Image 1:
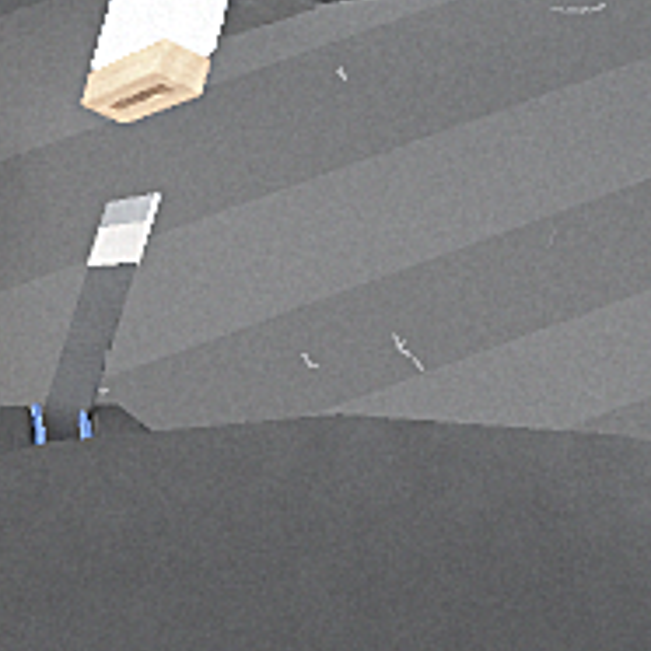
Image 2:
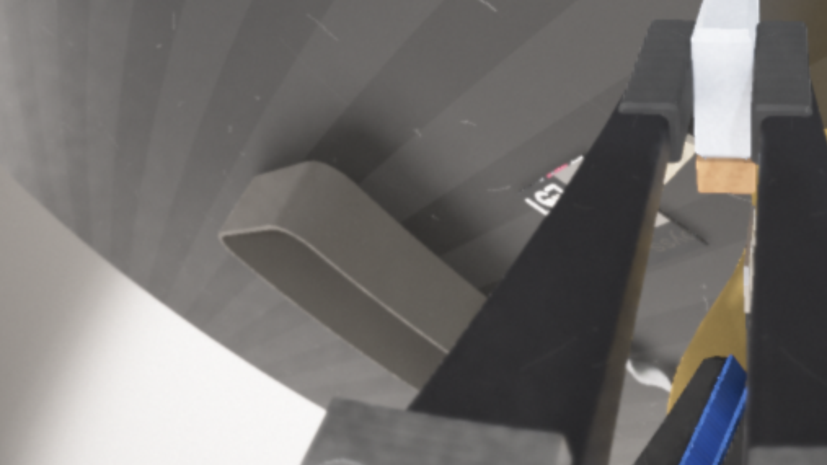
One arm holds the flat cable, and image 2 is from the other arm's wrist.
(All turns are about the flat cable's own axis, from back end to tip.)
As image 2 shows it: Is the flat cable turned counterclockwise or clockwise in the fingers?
counterclockwise
